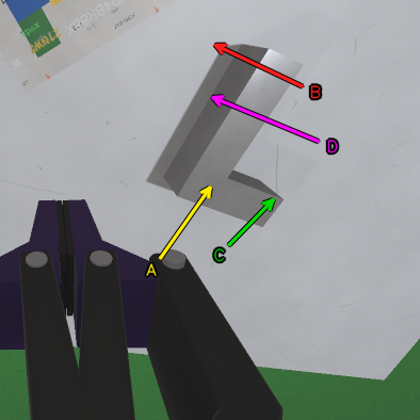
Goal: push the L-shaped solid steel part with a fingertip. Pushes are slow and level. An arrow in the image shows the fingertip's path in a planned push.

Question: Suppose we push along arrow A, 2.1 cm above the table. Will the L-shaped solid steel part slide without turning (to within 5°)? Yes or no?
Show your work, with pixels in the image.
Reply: The push goes from (160, 257) to (210, 187).
In the image, it goes mostly up.
The center of mass is at (227, 149). Projected to the push's height, it's at (233, 153).
The push's line passes through the center of mass.
Pushing up, through the center of mass, slides it with almost no turn.
Answer: Yes
